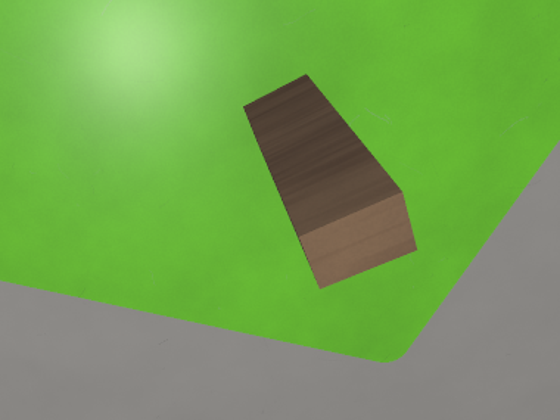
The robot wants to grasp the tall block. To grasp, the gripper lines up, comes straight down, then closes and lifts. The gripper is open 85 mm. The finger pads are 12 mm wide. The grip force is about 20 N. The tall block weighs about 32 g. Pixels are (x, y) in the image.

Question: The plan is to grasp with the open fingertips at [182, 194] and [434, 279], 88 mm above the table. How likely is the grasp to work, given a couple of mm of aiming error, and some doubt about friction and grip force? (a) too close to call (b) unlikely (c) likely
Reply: a
